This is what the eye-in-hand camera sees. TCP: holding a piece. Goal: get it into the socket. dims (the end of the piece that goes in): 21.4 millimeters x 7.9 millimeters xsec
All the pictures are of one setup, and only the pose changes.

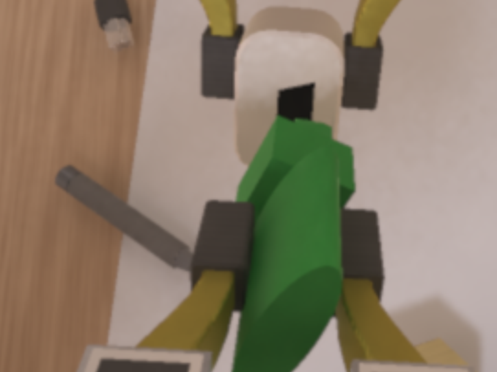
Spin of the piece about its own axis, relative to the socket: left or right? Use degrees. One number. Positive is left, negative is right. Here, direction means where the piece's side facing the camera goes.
-22
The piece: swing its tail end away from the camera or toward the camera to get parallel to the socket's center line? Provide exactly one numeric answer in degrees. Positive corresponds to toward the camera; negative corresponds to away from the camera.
5
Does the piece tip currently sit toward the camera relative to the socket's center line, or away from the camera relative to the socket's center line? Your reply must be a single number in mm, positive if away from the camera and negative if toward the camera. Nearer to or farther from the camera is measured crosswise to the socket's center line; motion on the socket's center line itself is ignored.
2.4

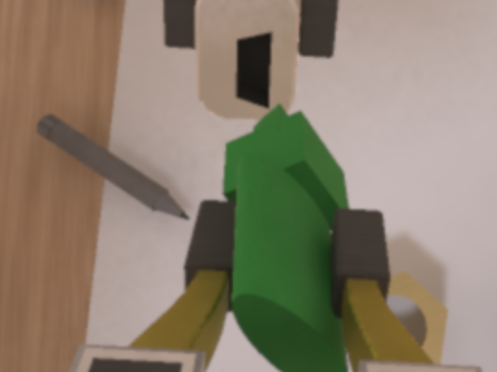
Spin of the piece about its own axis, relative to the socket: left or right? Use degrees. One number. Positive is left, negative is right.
31
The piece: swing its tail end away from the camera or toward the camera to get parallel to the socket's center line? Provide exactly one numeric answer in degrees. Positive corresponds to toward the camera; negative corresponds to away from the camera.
7
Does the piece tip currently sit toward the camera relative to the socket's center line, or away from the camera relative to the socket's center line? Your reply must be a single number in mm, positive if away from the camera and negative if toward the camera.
4.6
